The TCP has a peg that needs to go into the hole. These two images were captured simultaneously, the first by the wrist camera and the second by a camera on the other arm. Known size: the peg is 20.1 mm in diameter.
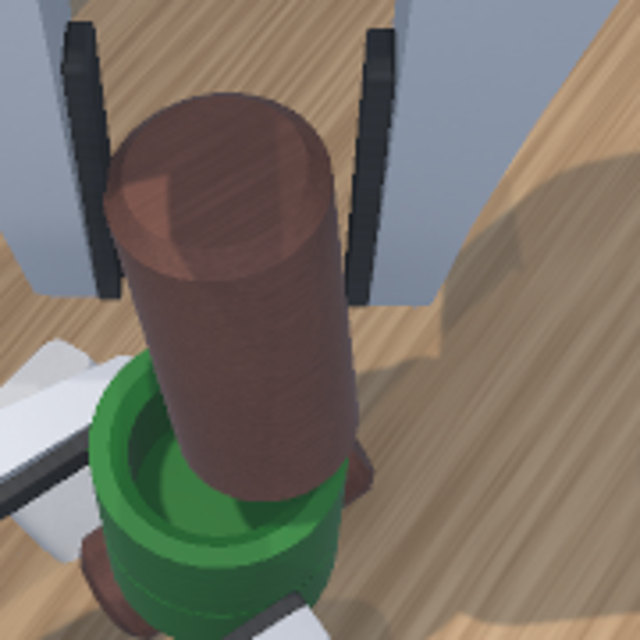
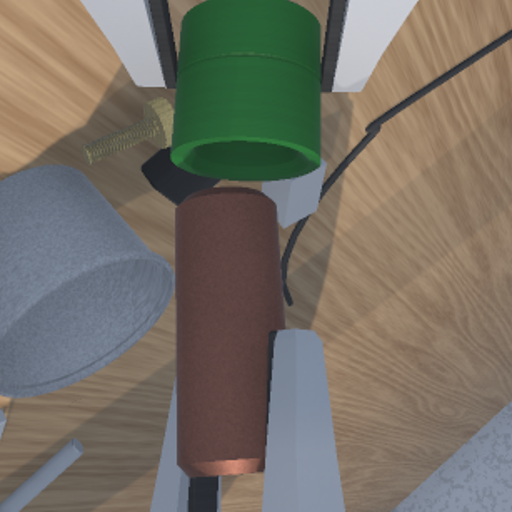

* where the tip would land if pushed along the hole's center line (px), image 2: (227, 166)
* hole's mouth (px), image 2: (246, 161)
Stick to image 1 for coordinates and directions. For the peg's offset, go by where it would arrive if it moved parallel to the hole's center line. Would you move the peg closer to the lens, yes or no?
No
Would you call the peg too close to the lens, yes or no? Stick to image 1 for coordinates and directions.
Yes
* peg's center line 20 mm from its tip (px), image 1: (249, 334)
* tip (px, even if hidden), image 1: (268, 425)
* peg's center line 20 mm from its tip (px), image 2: (229, 303)
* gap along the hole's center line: 6.8 mm
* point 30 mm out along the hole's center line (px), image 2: (239, 321)
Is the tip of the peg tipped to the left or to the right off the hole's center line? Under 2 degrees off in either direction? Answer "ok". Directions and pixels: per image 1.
right
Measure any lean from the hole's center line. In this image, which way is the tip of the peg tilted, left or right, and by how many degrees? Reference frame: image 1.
Right, 6 degrees
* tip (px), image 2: (225, 199)
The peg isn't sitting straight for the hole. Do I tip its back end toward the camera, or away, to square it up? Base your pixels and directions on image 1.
Toward
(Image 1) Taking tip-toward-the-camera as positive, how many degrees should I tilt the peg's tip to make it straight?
-2 degrees
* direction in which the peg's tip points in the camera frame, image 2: [-0.06, -0.88, 0.47]
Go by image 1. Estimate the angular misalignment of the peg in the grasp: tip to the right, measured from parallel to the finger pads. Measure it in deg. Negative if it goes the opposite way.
+6
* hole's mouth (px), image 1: (218, 442)
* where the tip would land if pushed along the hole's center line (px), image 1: (267, 451)
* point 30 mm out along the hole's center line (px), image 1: (212, 316)
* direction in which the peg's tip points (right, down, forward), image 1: [0.12, 0.55, 0.83]
